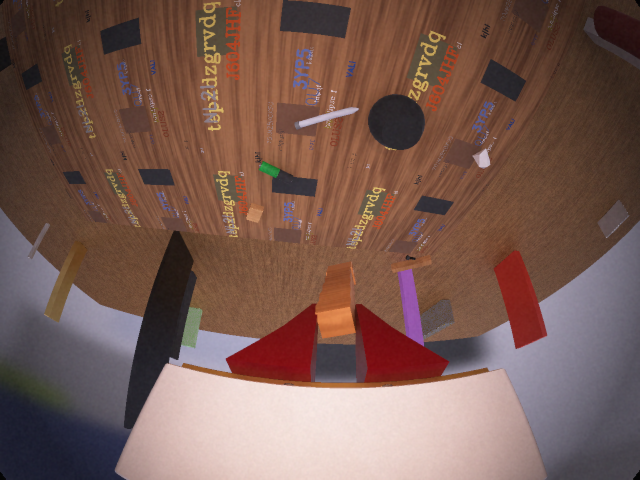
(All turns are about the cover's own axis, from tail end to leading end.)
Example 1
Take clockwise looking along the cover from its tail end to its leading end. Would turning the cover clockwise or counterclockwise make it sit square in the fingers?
Clockwise

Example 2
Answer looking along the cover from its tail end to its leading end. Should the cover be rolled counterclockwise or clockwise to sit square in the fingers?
Clockwise

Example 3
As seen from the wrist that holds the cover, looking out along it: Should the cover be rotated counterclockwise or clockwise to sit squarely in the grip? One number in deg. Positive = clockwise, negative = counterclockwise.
15
